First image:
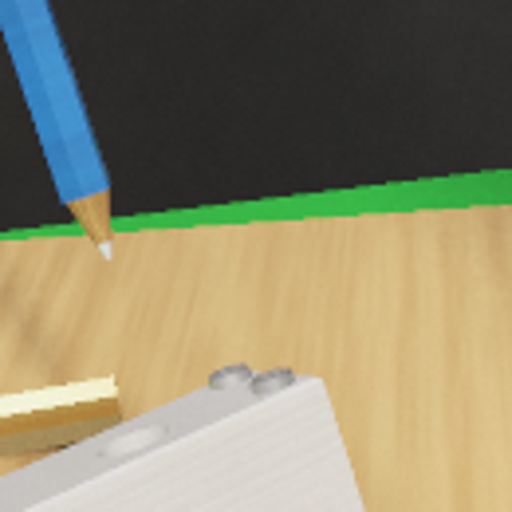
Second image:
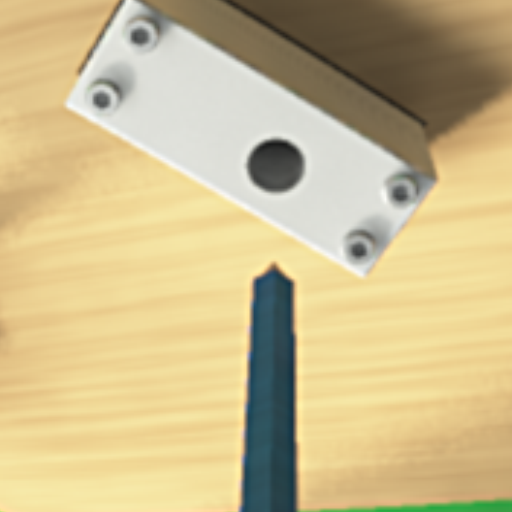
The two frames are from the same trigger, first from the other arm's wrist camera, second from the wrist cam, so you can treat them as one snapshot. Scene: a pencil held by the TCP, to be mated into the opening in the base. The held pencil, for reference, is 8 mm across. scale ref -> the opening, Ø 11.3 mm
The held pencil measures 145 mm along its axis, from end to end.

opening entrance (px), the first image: [133, 441]
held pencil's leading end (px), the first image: [109, 258]
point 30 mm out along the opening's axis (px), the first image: [68, 253]
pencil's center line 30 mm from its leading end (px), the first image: [41, 59]
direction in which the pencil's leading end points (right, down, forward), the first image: [0.30, 0.94, 0.17]
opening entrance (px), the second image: [276, 166]
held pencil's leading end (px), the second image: [273, 263]
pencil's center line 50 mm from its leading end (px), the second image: [269, 431]
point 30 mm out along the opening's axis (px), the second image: [274, 232]
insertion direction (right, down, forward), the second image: [0.02, -0.49, 0.87]
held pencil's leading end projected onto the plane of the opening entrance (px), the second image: [274, 199]
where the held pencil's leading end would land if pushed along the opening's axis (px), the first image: [169, 435]
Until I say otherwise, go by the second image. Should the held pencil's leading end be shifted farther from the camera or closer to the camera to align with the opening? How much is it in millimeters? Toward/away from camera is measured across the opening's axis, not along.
closer, 6.8 mm
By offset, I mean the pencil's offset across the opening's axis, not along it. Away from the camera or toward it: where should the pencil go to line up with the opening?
Toward it
